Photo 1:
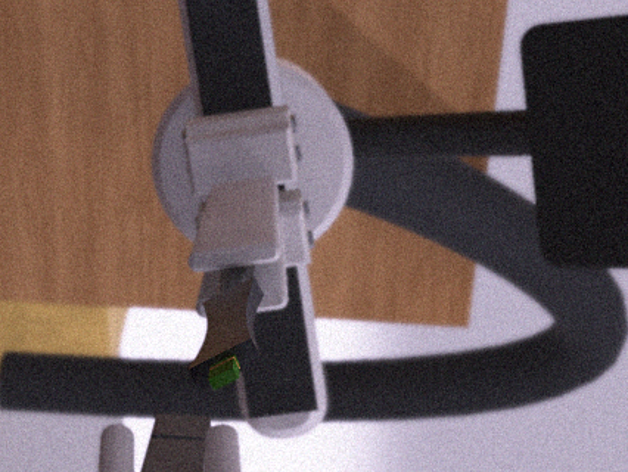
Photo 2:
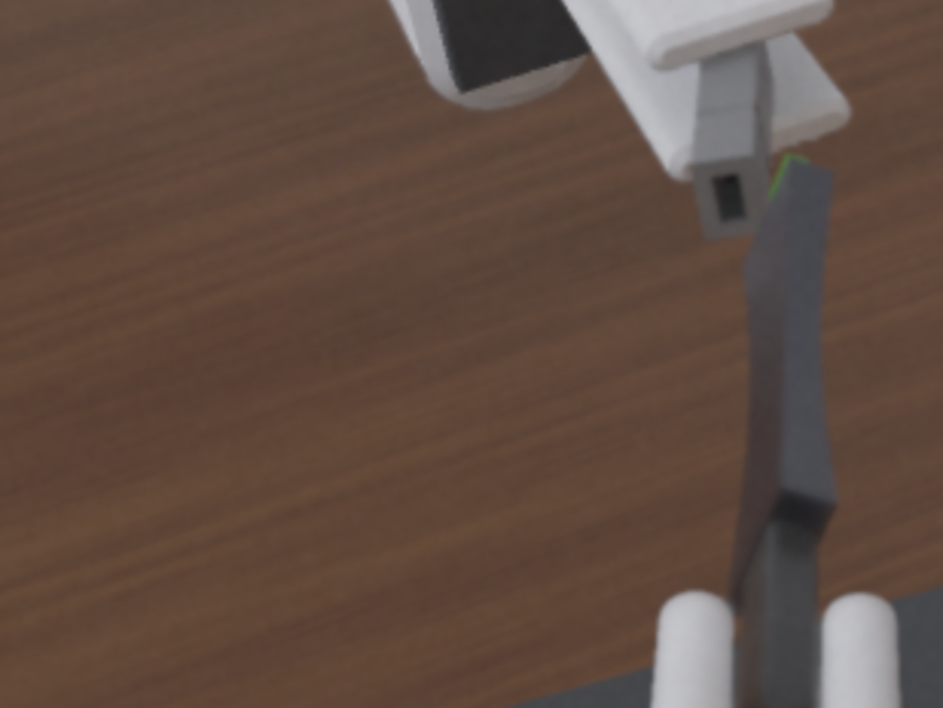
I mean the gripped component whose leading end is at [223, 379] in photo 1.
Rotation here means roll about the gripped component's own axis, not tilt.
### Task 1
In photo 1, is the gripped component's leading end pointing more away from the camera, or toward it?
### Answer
toward
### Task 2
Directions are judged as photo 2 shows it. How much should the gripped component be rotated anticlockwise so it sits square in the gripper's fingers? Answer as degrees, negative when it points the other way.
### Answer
19
